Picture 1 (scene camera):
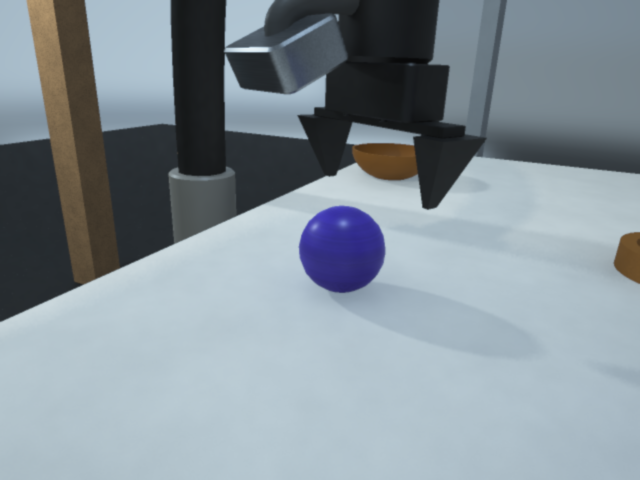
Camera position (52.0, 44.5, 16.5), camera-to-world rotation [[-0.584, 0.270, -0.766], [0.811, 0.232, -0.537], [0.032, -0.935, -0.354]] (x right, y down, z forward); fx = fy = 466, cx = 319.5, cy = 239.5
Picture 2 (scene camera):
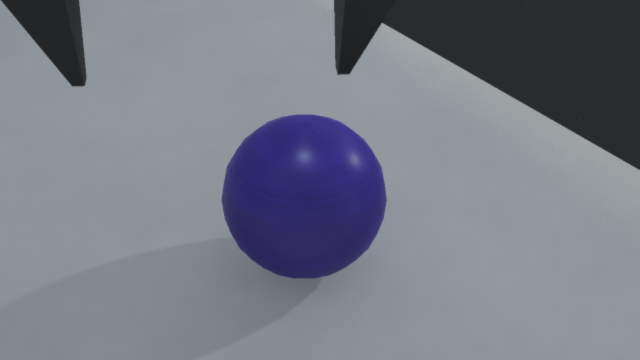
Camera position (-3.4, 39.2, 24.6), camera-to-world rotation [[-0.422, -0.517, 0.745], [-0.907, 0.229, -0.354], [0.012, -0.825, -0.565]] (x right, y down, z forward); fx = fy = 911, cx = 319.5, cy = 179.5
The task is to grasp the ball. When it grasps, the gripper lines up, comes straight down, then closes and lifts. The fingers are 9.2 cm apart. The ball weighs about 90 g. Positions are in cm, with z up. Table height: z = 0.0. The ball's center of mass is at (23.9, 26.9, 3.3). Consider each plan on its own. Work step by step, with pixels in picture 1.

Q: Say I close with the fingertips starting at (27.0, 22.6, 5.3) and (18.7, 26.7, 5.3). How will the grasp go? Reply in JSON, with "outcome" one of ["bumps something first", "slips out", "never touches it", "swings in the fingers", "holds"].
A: Open fingertips: (273, 221) and (375, 208)
Their height above the table: 5.3 cm
Way in: clear.
The fingers overlap it by 0.4 cm from their tips.
They meet a corner or a slope.
That's too steep for friction to hold.
Answer: {"outcome": "slips out"}

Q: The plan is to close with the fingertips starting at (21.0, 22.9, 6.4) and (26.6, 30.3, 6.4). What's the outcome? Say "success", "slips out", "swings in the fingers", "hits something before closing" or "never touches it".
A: Open fingertips: (323, 193) and (365, 229)
Their height above the table: 6.4 cm
Way in: clear.
The fingers overlap it by 0.2 cm from their tips.
They meet a corner or a slope.
That's too steep for friction to hold.
Answer: slips out

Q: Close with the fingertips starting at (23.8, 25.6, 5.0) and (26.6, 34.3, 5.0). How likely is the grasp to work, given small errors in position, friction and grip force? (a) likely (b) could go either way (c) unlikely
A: Open fingertips: (330, 223) and (419, 265)
Their height above the table: 5.0 cm
Way in: a finger hits the ball at (333, 206).
Answer: c
